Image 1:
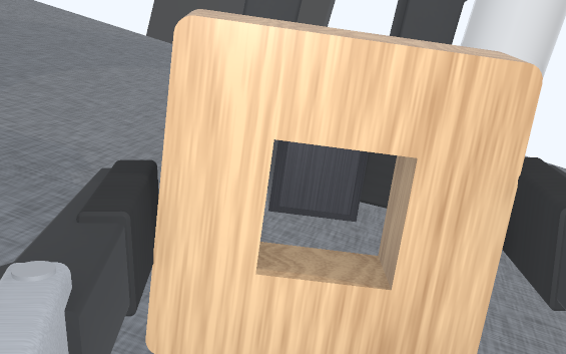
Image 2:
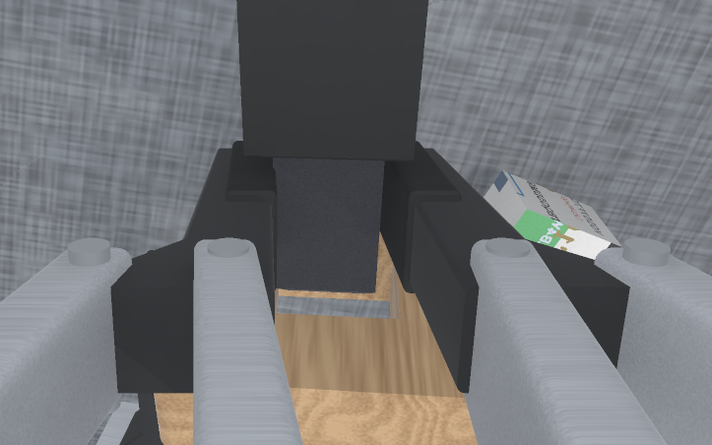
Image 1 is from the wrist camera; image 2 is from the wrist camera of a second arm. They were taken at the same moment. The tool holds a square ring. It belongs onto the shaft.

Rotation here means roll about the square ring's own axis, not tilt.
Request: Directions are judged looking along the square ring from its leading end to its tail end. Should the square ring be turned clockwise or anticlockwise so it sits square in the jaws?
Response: Clockwise
